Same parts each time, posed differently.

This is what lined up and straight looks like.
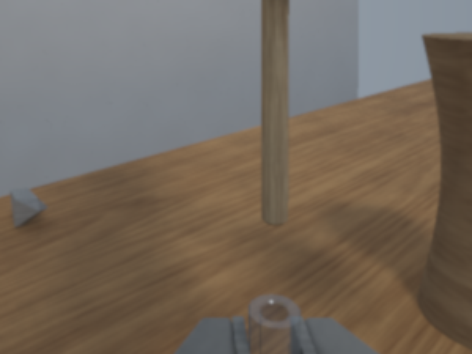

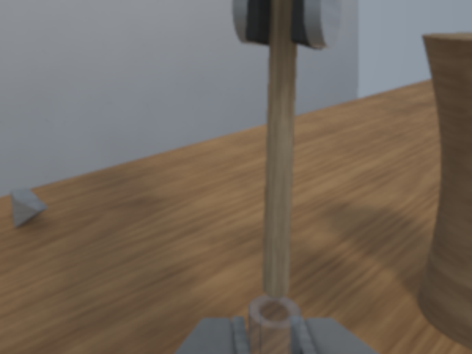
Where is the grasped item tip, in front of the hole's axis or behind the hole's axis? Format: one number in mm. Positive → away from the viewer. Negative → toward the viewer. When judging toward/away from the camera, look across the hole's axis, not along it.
0.2

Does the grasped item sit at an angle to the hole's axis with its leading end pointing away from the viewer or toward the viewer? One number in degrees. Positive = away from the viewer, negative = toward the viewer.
1

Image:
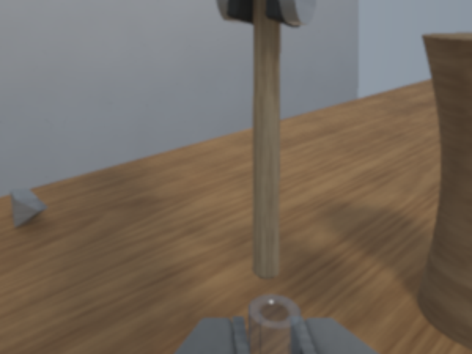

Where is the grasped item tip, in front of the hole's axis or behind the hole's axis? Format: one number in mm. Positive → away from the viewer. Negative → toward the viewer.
-0.5

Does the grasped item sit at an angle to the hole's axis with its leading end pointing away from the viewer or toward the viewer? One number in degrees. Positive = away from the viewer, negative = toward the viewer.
-3

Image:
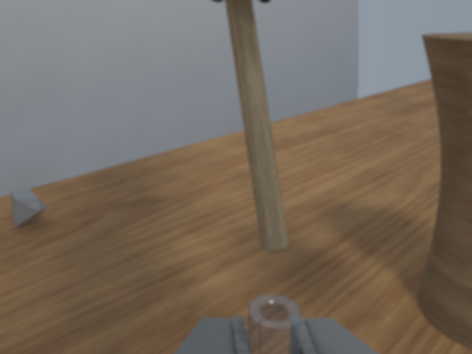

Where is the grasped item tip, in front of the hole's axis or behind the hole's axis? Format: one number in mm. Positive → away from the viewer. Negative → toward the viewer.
-1.5

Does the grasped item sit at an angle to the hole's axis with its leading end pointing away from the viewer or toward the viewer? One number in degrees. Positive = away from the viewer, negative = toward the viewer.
-3

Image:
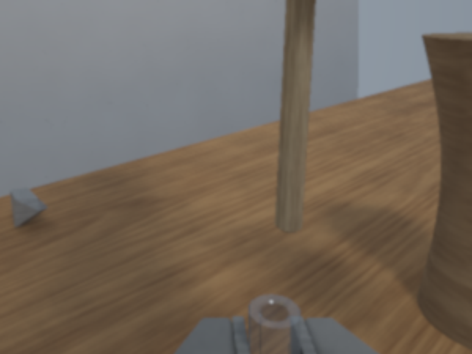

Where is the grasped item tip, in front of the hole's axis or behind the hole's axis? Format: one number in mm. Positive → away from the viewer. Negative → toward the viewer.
-0.7

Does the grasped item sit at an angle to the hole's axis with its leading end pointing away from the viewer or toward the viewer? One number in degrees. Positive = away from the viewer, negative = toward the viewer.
5

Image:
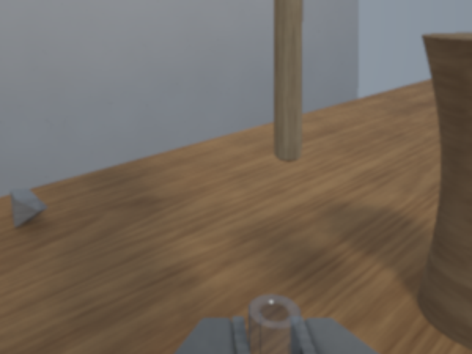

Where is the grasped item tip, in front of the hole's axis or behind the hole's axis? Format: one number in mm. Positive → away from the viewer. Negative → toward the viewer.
-0.6

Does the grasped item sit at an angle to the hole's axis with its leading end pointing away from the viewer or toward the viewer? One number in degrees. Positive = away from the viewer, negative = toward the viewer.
0
